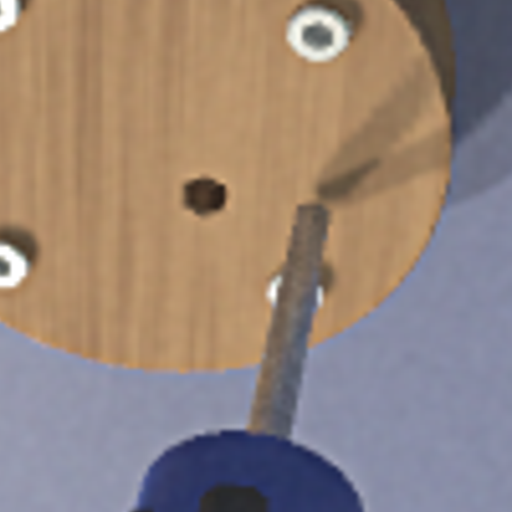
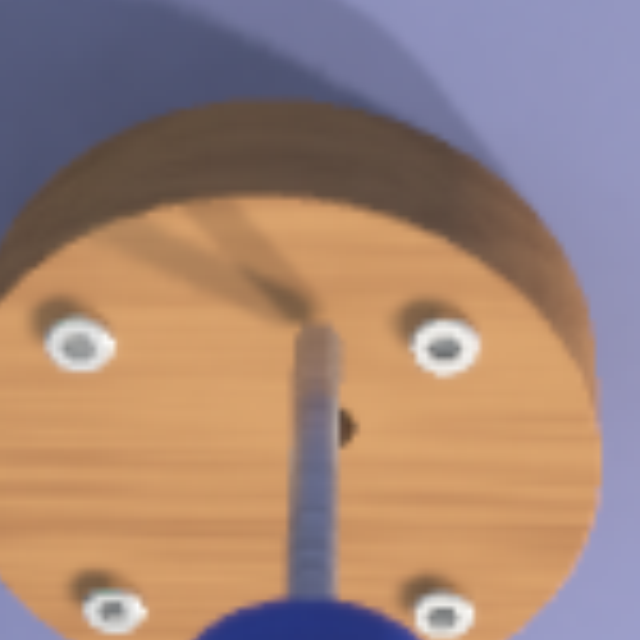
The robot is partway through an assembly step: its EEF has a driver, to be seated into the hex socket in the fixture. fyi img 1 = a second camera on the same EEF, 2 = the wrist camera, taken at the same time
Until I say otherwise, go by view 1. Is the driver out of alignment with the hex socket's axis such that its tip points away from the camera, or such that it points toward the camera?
Toward

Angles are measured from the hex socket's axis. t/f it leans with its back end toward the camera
false

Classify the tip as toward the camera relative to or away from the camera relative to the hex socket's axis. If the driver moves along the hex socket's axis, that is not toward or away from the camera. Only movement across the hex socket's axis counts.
Toward

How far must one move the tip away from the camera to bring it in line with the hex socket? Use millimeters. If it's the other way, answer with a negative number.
+1

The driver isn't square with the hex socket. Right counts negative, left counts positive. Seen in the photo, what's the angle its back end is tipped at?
2°

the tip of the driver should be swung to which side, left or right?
left

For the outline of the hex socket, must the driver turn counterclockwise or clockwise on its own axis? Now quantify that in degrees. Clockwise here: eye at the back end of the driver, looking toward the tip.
Can't tell exactly from this view: probably between 16° clockwise and 18° counterclockwise. I'd look again from closer, or from another side.
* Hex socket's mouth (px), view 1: (206,196)
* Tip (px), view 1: (313,214)
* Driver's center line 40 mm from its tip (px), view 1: (254,501)
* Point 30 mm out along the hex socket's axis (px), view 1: (164,387)
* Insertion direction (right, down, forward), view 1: [0.12, -0.74, 0.66]
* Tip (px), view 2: (317,336)
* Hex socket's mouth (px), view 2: (327,426)
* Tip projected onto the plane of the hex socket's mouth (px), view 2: (319,324)
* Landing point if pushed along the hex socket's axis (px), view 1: (314,204)

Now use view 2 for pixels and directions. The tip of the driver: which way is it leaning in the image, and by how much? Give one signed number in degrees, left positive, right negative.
3°

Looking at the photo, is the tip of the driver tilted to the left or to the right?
To the left.
